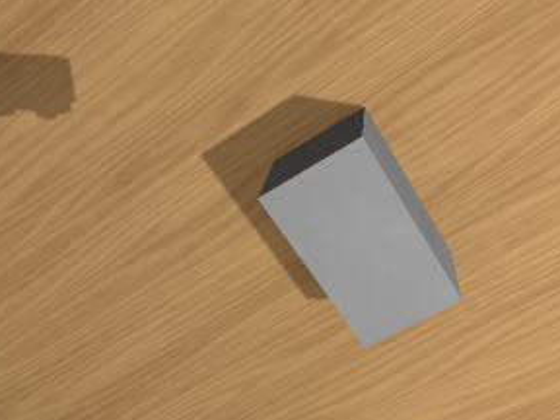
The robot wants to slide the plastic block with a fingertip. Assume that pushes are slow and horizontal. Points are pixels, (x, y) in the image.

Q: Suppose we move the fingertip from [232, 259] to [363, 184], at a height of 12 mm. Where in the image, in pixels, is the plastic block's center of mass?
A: [365, 228]

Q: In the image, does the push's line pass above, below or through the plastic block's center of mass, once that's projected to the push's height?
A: Above it

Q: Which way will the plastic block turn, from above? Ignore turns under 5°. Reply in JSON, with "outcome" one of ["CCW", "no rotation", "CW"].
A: {"outcome": "CW"}
